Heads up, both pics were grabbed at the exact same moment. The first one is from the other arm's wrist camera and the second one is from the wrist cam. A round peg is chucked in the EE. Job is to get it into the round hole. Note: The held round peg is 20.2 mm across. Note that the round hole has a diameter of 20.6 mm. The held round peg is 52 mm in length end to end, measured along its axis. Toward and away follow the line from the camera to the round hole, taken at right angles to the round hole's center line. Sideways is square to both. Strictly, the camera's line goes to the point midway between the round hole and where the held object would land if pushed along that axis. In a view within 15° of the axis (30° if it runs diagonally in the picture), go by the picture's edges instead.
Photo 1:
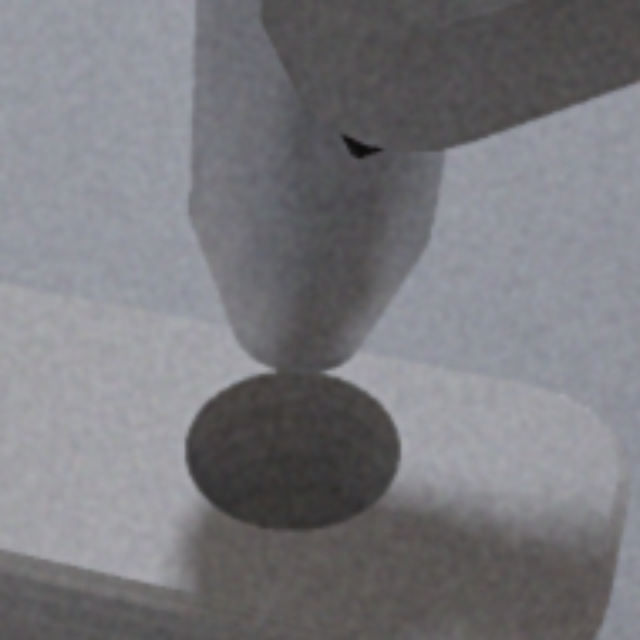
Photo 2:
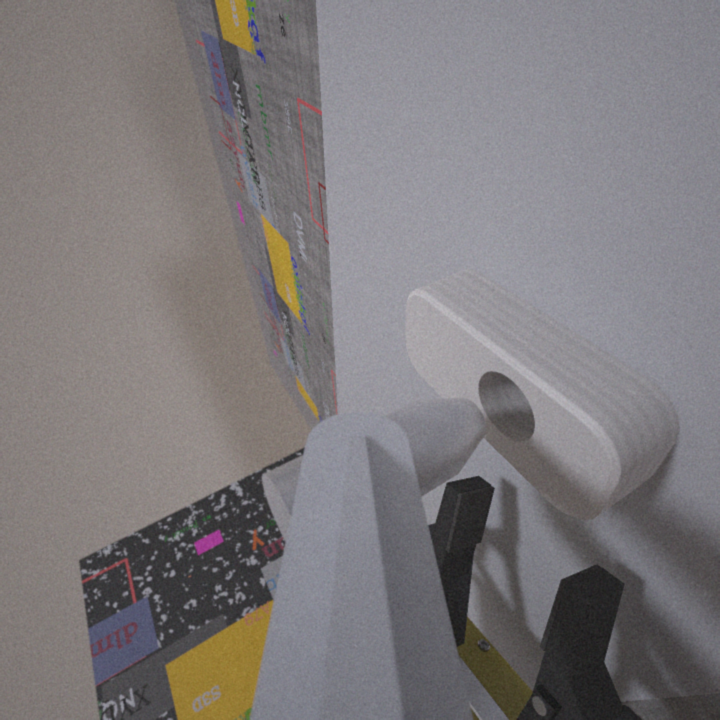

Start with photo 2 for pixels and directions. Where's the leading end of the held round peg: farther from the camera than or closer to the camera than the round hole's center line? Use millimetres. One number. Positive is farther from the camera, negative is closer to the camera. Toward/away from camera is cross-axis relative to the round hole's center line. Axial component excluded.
-2

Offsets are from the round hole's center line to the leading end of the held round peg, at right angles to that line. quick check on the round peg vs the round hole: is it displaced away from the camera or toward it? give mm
toward the camera, 2 mm

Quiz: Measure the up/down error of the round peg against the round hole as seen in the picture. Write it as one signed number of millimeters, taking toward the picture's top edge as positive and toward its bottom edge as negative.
+2 mm

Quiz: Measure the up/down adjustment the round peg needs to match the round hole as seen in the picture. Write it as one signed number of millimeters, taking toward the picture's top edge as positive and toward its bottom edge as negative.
-2 mm

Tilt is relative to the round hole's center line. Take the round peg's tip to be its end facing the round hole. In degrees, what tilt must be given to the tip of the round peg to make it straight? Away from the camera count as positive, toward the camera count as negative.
-7°

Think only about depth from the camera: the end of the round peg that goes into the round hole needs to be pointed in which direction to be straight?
Toward the camera

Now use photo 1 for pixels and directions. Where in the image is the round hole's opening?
[292, 447]

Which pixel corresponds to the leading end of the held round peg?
[298, 331]

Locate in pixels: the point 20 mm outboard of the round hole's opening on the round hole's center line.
[293, 284]

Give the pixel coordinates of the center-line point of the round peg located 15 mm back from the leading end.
[314, 184]

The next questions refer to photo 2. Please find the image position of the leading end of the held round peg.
[469, 418]

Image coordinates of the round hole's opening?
[504, 406]

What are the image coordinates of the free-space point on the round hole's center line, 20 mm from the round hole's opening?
[445, 439]

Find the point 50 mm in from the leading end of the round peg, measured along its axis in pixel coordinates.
[292, 514]

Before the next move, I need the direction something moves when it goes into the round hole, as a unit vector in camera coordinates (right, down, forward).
[0.86, -0.39, 0.33]

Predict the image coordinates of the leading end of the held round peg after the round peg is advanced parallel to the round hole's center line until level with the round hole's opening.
[505, 398]

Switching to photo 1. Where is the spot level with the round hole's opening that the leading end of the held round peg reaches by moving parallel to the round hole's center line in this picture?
[297, 425]
